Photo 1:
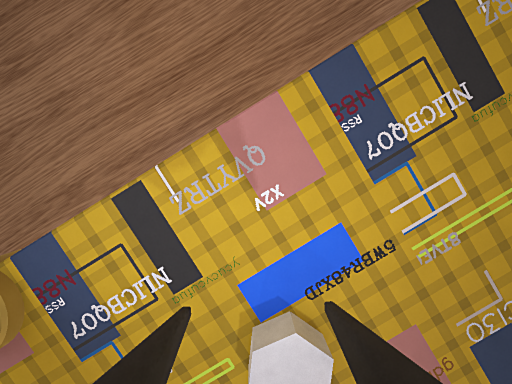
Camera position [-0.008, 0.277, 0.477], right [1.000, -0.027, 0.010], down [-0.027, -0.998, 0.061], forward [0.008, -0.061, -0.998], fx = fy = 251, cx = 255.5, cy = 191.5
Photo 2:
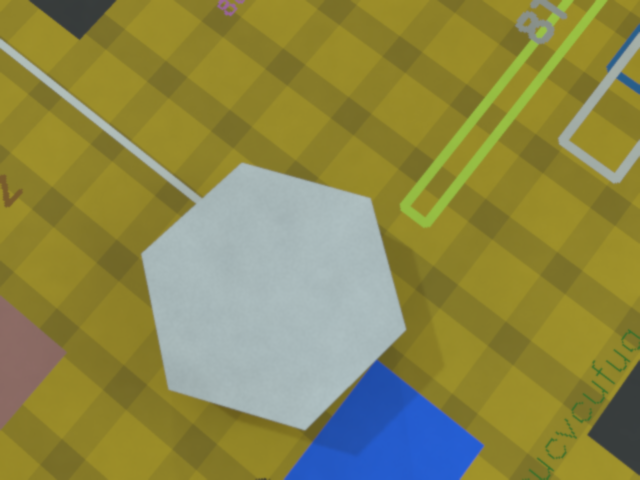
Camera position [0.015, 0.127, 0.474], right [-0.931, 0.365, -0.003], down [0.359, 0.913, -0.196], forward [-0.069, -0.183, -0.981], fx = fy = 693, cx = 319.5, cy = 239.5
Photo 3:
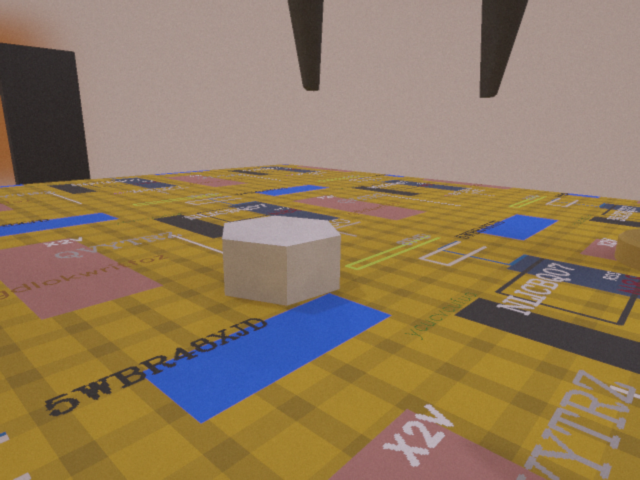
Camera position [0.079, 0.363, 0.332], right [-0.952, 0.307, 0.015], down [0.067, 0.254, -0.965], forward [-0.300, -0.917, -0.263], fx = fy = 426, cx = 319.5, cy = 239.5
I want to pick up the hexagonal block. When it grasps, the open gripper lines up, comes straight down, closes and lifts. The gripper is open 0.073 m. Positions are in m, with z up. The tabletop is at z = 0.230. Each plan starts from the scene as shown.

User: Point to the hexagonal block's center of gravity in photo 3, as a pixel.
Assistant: [280, 255]

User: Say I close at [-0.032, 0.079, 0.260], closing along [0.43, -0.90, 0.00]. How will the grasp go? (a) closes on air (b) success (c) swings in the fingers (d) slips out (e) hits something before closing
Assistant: a

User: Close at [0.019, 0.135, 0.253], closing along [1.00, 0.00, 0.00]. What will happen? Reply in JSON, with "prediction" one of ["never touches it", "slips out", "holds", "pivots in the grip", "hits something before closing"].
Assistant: {"prediction": "slips out"}
